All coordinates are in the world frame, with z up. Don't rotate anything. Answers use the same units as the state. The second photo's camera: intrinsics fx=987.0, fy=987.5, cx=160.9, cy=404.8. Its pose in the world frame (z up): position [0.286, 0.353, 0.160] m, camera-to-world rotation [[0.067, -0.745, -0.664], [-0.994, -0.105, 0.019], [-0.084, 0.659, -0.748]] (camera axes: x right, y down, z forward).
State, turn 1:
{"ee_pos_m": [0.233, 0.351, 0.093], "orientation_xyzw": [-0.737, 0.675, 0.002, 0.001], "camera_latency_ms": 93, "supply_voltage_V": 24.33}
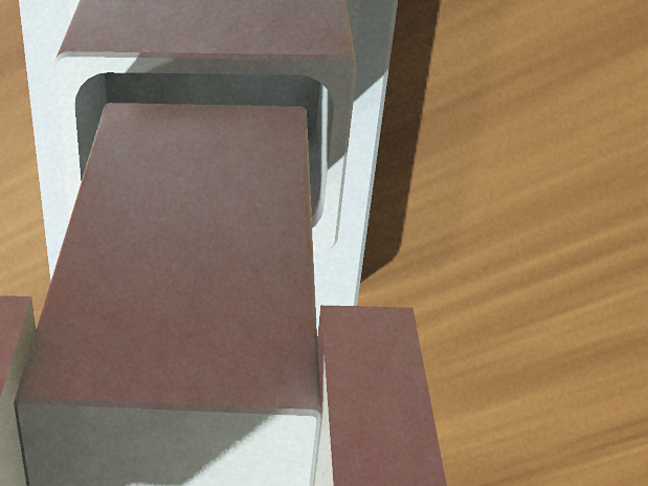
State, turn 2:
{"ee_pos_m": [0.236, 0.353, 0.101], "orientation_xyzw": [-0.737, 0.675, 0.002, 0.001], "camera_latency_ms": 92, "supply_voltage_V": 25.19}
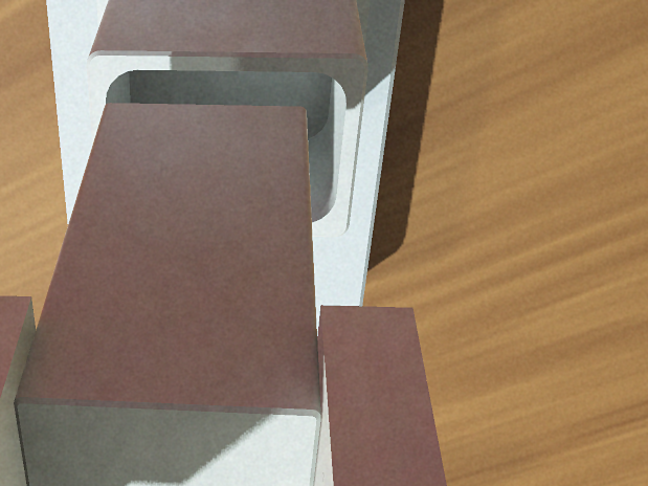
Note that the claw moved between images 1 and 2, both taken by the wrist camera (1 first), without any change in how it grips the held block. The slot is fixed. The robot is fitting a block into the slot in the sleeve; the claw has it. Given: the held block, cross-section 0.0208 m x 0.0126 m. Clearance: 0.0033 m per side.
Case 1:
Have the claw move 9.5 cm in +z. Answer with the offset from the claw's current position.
[0.000, 0.000, 0.095]
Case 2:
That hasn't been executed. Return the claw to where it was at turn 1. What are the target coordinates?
[0.233, 0.351, 0.093]
